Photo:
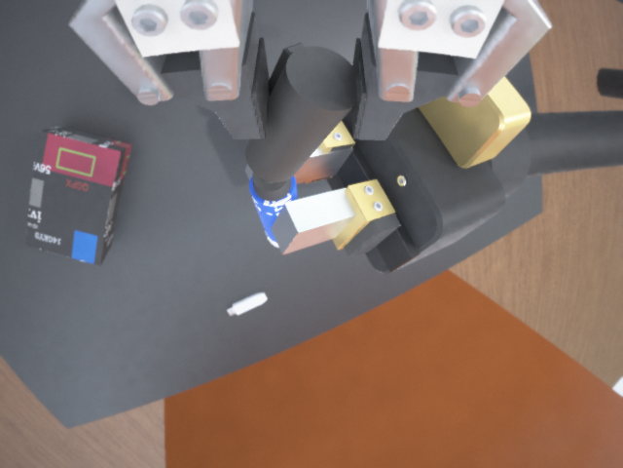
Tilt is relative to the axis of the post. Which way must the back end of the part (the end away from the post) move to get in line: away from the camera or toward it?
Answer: Away from the camera

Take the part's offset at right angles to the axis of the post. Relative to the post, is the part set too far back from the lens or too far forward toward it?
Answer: Too far forward toward the lens, 3.5 mm.

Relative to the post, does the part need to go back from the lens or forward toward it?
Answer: Back from the lens, 3.5 mm.

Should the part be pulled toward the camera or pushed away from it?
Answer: pushed

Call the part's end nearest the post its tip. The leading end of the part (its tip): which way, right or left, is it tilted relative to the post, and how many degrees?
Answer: Left, 20.0°

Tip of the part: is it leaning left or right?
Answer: Left.

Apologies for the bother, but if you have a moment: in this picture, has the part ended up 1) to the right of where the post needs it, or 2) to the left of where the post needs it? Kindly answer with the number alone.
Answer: 1
